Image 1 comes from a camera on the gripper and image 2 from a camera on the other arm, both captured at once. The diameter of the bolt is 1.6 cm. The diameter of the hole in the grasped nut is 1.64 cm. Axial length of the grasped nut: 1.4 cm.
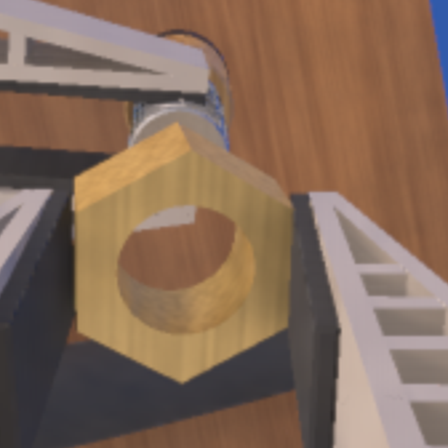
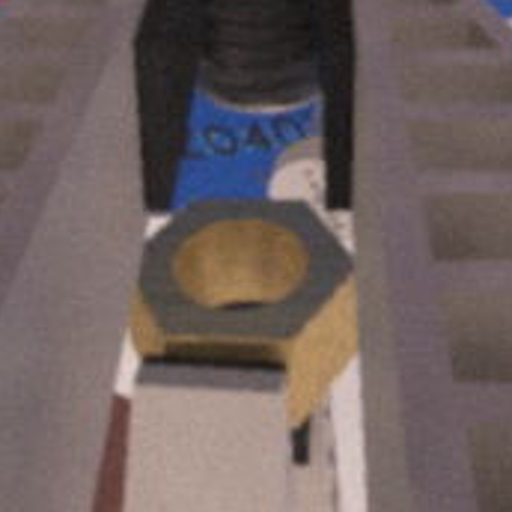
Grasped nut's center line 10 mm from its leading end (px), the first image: (182, 260)
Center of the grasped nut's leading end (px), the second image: (240, 262)
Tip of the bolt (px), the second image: (263, 84)
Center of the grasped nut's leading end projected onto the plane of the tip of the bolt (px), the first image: (173, 177)
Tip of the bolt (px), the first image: (179, 158)
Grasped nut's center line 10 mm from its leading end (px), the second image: (244, 324)
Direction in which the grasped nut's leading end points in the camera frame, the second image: [-0.02, -0.89, -0.45]
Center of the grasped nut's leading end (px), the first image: (173, 232)
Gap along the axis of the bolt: 23.7 mm

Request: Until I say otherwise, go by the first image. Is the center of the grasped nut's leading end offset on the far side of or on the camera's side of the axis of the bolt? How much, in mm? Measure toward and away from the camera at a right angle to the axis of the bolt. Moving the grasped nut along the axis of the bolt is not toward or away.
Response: Far side, 3.0 mm
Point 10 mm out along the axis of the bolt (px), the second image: (264, 160)

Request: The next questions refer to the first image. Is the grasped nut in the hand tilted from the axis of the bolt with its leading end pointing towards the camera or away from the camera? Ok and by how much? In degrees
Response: Away, 1°
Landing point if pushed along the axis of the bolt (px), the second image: (236, 86)

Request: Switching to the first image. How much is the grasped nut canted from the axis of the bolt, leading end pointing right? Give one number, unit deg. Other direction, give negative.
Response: -7

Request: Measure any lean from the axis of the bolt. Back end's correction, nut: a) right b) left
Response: b
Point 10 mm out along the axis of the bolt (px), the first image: (179, 178)
